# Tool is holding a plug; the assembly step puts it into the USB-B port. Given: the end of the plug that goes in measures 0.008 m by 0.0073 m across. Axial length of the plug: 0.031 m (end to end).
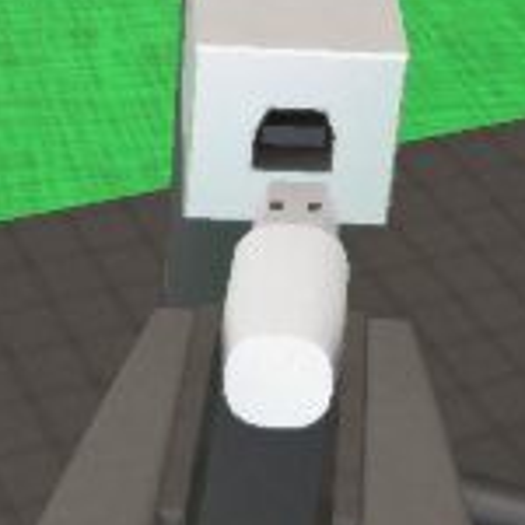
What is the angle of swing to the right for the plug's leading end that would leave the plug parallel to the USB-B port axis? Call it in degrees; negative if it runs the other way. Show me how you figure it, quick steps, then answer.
Leading end at (297,214)
30 mm back along its center line: (278,376)
If it were straight, that would be at (316,420)
The difference has a component of 33.2 px to the left
At about 12.06 px/mm, that's 33.2 / 12.06 = 2.8 mm
Its tail end leans asin(2.8 / 30) = 5° that way, so its leading end points to the right
=> -5
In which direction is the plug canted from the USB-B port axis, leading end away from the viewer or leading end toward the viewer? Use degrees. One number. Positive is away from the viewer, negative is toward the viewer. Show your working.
If it were straight, the plug would be seen about 35° from end-on
It's seen about 26° from end-on
Its tail end leans 35 - 26 = 9° toward the viewer, so its leading end points away from the viewer
=> 9
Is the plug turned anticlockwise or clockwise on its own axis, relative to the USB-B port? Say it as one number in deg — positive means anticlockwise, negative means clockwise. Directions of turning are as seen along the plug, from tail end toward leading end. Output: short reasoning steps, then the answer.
Across its leading end, its midline runs from (256,212) to (338,216)
Matched to the USB-B port, that would run from (256,210) to (338,218)
So it's rolled about 3° anticlockwise
=> 3
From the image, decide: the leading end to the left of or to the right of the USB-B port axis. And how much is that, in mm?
Left, 0.4 mm
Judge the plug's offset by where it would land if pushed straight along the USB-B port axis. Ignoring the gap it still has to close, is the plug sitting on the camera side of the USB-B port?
No
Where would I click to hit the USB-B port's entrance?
(293,140)
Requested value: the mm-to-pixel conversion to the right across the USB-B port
9.9
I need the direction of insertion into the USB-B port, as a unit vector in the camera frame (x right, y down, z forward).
[-0.06, -0.50, 0.86]
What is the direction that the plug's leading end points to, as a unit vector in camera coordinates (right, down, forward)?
[0.04, -0.36, 0.93]
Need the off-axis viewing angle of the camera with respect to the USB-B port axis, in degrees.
33°
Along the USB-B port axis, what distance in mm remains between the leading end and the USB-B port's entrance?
9.9 mm
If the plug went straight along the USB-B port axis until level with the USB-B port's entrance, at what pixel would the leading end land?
(292,158)
